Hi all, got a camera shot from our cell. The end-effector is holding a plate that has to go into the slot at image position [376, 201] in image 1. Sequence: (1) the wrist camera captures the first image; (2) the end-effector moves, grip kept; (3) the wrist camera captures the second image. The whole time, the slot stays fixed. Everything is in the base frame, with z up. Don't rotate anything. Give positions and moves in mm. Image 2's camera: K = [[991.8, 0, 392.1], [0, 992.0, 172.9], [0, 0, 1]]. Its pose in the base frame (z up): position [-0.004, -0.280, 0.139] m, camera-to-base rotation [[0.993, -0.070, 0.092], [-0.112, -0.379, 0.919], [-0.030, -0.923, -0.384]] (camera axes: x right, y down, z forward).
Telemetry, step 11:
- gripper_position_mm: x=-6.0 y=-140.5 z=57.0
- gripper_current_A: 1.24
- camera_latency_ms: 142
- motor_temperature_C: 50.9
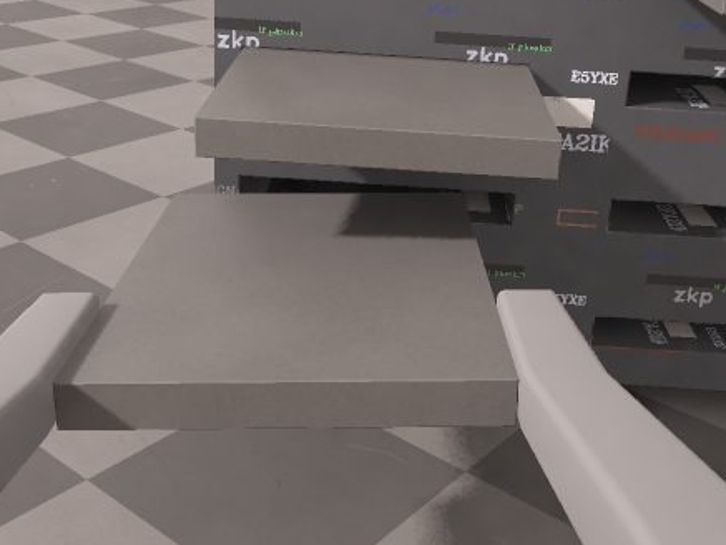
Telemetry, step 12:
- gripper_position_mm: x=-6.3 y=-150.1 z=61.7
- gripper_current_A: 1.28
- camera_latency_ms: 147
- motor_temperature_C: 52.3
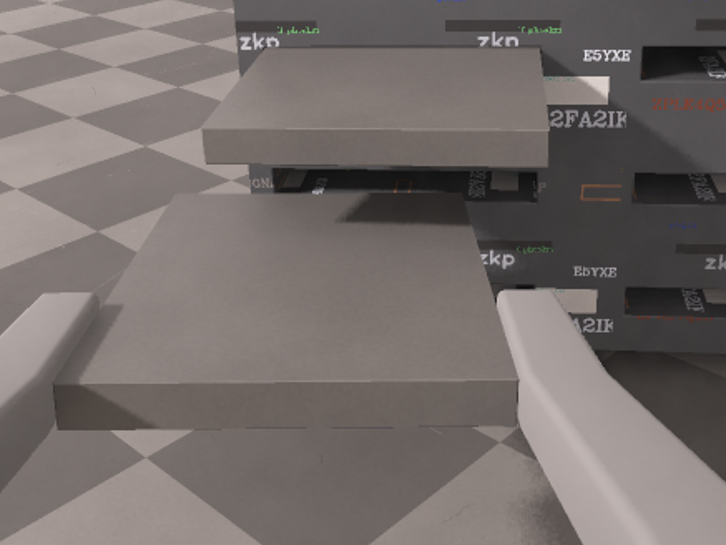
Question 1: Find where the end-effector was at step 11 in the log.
x=-6.0 y=-140.5 z=57.0

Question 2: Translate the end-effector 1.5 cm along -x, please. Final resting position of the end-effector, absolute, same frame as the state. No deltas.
x=-21.3 y=-150.1 z=61.7
